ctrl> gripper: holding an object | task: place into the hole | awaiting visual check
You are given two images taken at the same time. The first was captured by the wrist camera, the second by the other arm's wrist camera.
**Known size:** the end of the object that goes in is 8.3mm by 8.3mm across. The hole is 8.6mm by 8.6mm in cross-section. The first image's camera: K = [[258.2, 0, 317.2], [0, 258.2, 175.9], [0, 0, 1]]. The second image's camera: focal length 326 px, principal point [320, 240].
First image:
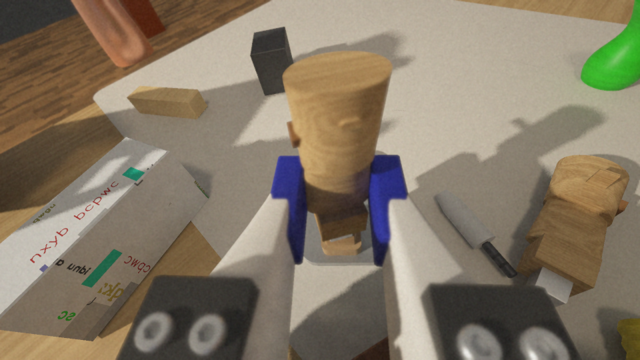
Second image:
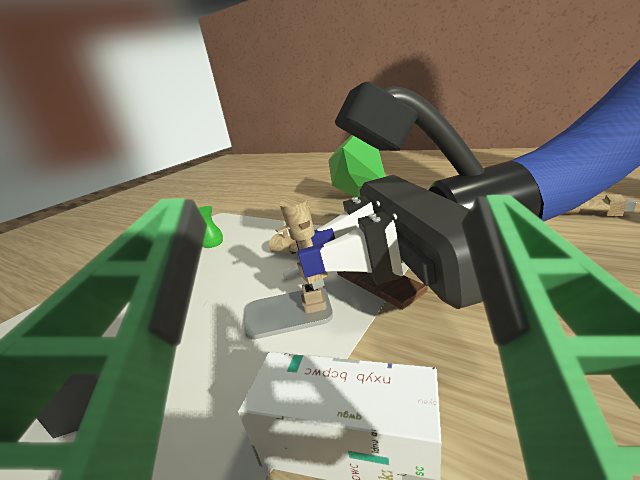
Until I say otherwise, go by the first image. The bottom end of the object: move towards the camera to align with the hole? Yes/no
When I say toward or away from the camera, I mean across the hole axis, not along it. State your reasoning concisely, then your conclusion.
The first image: tip at [338, 230], hole at [338, 221]
The second image: tip at [316, 285], hole at [311, 287]
Let g be the gap along the axis, d the offset away from the first image's camera, and s the offset to the right in the first image
s ≈ -1.0 mm
In the first image it looks -3.3 mm out along the axis: 0.47 g + 0.88 d + 0.01 s = -3.3
In the second image it looks 0.5 mm out along the axis: 0.83 g - 0.1 d + 0.55 s = 0.5
Solving: g = 0.8 mm, d = -4.1 mm
Answer: No
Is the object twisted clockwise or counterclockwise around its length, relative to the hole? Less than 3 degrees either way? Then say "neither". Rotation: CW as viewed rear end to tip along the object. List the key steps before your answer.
Across its tip, its midline runs from [328, 232] to [347, 227]
Matched to the hole, that would run from [327, 230] to [348, 230]
So it's rolled about 18° counterclockwise
Answer: Counterclockwise
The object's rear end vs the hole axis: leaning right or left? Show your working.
Tip at [338, 230]
50 mm back along its center line: [337, 121]
If it were straight, that would be at [318, 133]
The difference has a component of 21.5 px right
At about 4.32 px/mm, that's 21.5 / 4.32 = 5.0 mm
Its rear end leans asin(5.0 / 50) = 6° that way, so its tip points left
Answer: Right
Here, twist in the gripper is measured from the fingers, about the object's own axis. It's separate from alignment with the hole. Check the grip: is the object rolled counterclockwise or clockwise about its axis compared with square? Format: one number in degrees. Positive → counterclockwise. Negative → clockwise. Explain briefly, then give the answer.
Across its tip, its midline runs from [328, 232] to [347, 227]
Square in the fingers, that would run from [327, 230] to [348, 230]
So it's rolled about 18° counterclockwise
Answer: 18
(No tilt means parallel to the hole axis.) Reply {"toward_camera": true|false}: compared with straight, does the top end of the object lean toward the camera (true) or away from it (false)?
{"toward_camera": false}
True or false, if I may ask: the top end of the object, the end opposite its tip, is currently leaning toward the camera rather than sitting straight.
False
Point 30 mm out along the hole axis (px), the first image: [330, 174]
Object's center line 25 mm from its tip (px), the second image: [307, 254]
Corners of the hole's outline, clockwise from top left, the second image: [304, 285], [316, 283], [318, 289], [305, 292]
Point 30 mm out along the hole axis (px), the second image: [303, 250]
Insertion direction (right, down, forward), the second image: [0.15, 0.89, 0.44]
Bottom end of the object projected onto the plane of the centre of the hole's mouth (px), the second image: [317, 286]
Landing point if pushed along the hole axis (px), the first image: [338, 231]
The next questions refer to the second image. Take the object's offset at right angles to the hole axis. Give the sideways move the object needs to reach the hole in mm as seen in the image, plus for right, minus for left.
-4.2 mm
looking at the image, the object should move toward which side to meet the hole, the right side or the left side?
the left side
